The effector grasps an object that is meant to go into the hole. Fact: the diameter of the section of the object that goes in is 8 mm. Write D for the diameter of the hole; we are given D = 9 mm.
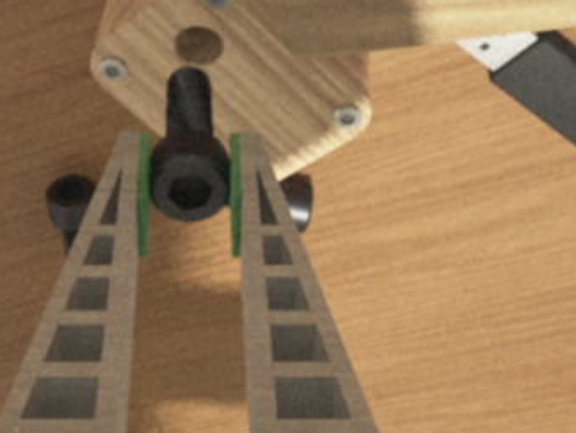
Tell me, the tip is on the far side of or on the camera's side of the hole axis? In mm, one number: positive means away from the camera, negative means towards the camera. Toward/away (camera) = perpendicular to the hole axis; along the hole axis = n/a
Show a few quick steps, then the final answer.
Tip at [189, 84], hole at [198, 47]
Gap along the axis ≈ 10.7 mm
Pushed straight in, it lands at [195, 46]
Its miss has a component of 0.2 px towards the camera
Scale that way ≈ 4.27 px/mm
Offset = 0.2 / 4.27 = 0.0 mm
Answer: 0.0

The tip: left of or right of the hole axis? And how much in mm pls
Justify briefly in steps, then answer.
Tip at [189, 84], hole at [198, 47]
Gap along the axis ≈ 10.7 mm
Pushed straight in, it lands at [195, 46]
Its miss has a component of 3.3 px left
Scale that way ≈ 5.49 px/mm
Offset = 3.3 / 5.49 = 0.6 mm
Answer: 0.6 mm left

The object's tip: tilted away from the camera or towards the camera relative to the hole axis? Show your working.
If it were straight, the object would be seen about 41° from end-on
It's seen about 31° from end-on
Its tail end leans 41 - 31 = 10° towards the camera, so its tip points away from the camera
Answer: away

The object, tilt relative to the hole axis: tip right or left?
left

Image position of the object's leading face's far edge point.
[186, 103]

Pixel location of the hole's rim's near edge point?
[202, 28]

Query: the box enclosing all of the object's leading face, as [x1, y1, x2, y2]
[167, 65, 210, 103]

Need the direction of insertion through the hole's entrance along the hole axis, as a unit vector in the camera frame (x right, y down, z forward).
[0.11, -0.62, 0.78]

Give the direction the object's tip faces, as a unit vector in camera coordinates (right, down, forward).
[-0.01, -0.48, 0.88]

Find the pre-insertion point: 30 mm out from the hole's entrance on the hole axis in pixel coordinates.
[179, 163]
